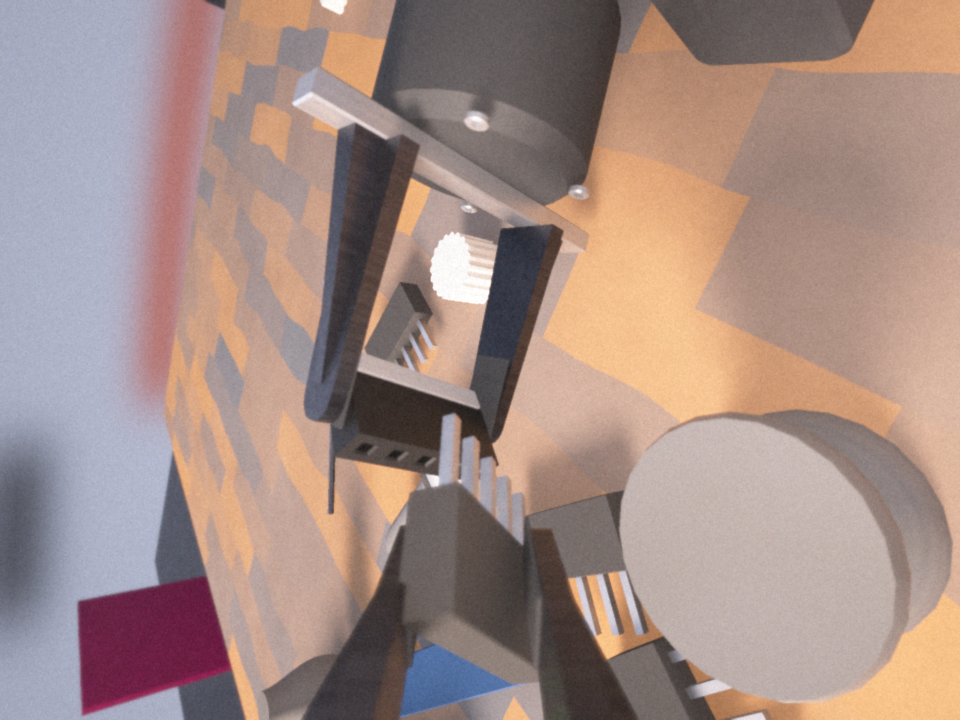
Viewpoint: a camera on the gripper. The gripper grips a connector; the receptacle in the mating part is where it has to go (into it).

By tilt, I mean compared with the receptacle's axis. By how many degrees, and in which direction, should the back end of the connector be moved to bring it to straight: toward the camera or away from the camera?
5°, away from the camera
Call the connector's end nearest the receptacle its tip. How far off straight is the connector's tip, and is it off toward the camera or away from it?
5°, away from the camera
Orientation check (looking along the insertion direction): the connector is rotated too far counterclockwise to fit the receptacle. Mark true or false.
False
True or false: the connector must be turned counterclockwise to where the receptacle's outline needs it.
True
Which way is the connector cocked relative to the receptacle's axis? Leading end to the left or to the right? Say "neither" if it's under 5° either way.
right
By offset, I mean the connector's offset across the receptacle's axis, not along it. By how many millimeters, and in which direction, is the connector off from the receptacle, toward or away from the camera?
10.3 mm toward the camera
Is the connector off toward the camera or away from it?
toward
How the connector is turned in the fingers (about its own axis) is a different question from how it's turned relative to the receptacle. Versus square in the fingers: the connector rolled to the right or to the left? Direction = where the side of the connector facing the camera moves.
left
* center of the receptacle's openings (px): [424, 461]
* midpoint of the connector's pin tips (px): [488, 460]
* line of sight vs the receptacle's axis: 62°
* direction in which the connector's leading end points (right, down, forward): [0.01, -0.74, 0.67]
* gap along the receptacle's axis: 0.94 cm
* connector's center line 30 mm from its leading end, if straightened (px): [536, 614]
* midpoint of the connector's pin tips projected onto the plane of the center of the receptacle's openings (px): [476, 422]
